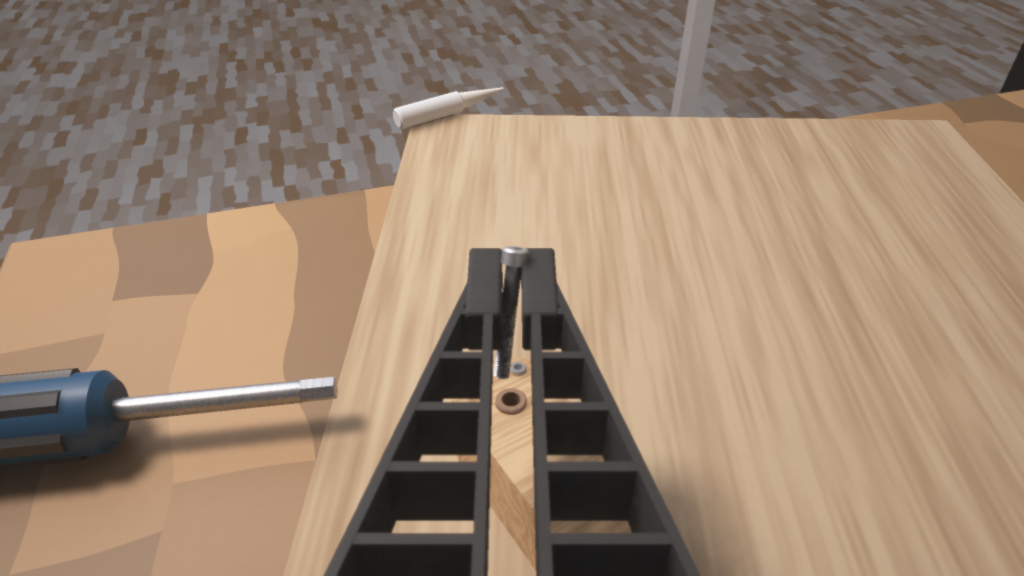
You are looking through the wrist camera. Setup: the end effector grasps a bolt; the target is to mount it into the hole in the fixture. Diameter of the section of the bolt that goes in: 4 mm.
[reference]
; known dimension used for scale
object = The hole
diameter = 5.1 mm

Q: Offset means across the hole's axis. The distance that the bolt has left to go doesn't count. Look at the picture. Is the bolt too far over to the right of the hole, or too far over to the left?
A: left
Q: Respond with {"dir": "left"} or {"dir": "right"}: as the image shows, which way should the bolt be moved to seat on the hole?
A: {"dir": "right"}
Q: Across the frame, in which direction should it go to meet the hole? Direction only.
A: right
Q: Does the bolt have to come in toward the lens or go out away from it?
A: out
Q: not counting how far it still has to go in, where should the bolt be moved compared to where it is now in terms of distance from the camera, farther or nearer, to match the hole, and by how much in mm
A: farther, 7 mm
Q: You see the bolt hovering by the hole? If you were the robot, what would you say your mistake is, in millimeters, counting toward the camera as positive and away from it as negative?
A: +7 mm
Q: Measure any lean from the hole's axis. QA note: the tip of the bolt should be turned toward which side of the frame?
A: Right
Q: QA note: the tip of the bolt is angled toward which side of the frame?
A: Left
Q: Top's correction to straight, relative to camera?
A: 25° toward the camera.
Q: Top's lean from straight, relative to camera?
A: 25° away from the camera.
